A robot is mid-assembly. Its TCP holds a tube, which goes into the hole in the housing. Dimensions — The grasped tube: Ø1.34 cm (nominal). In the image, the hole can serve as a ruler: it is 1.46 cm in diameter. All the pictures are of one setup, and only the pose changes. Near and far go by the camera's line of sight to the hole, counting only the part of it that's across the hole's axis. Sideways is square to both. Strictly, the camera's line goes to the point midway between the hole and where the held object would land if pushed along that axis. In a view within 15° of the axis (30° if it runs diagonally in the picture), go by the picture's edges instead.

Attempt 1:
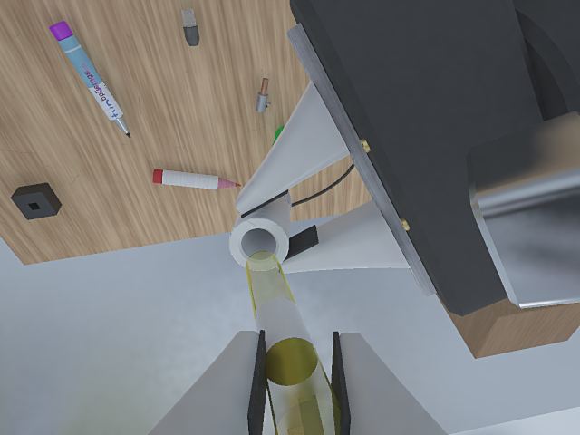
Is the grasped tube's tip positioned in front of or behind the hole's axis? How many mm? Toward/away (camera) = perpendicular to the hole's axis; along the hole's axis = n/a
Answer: 4.6 mm behind
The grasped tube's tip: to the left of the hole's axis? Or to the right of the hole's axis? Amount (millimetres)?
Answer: 3.0 mm right
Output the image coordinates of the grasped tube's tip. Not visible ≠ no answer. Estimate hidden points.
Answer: [262, 265]

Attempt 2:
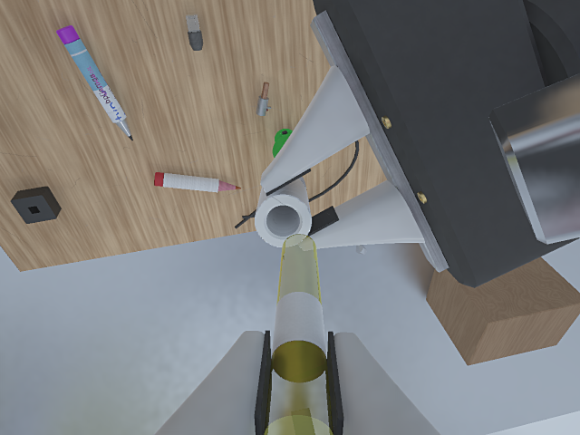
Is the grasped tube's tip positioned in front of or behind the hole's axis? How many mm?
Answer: 4.6 mm behind
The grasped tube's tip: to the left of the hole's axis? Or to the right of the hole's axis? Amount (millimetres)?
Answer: 6.3 mm right
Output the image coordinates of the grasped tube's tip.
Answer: [299, 248]

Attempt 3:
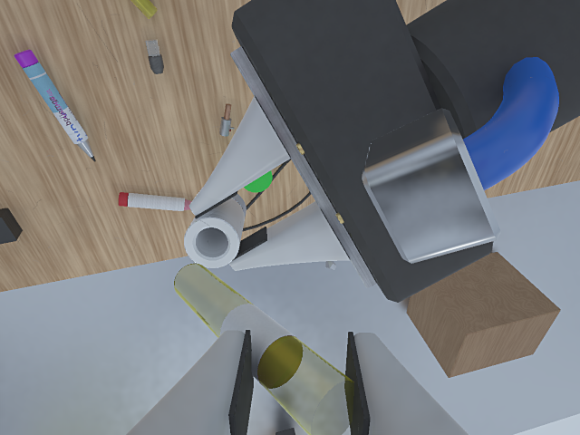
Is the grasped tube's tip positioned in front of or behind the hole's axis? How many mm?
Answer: 3.2 mm behind
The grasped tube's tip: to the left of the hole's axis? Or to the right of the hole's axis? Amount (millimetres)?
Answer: 2.1 mm left
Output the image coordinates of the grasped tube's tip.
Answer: [190, 280]

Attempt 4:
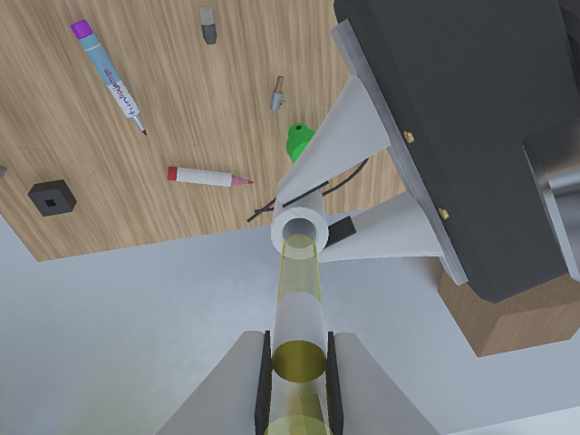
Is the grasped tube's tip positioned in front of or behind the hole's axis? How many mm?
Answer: 0.0 mm
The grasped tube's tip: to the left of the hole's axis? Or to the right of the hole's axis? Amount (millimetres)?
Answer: 0.0 mm
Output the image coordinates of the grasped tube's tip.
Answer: [299, 248]

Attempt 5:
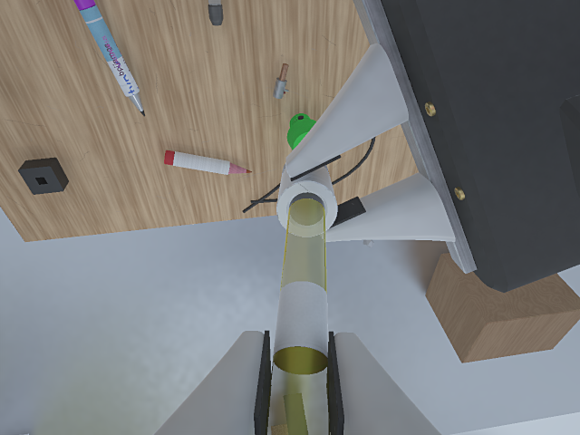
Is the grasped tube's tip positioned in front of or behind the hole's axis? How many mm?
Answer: 4.5 mm in front
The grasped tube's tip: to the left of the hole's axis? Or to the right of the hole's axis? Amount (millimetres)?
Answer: 0.1 mm left
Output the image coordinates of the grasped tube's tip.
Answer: [306, 211]

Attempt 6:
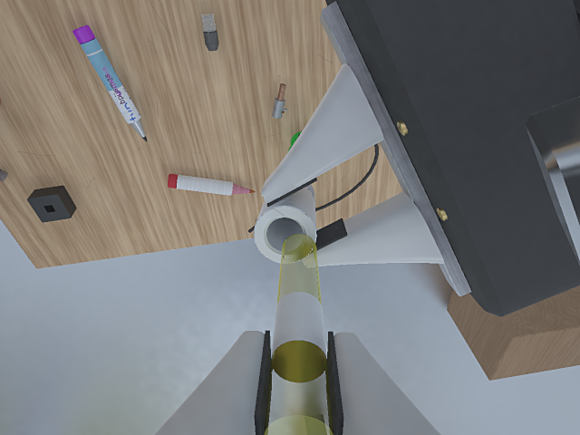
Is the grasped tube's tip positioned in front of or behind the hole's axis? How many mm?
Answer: 4.1 mm behind
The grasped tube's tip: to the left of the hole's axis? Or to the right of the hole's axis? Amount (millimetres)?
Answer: 6.1 mm right
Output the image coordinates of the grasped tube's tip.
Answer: [299, 248]

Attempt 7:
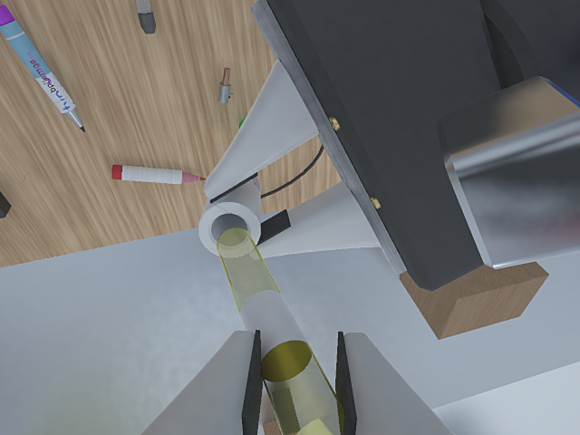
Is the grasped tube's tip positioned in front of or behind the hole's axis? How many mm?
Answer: 0.4 mm behind
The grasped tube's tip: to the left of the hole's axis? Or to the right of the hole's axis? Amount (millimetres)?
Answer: 2.2 mm right
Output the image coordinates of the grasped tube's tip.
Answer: [233, 242]
